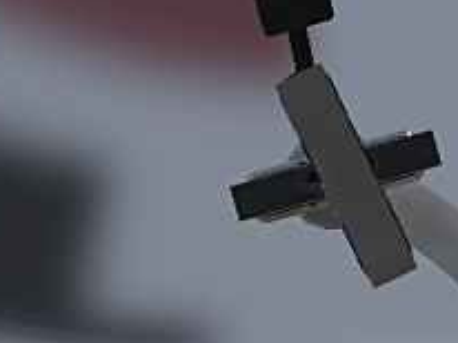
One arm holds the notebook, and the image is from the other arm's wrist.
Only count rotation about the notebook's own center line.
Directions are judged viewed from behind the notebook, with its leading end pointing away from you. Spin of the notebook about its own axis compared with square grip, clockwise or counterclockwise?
clockwise
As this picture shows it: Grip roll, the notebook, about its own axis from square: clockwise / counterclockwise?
counterclockwise
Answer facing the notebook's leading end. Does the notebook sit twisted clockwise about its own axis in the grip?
no
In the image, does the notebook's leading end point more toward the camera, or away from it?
toward
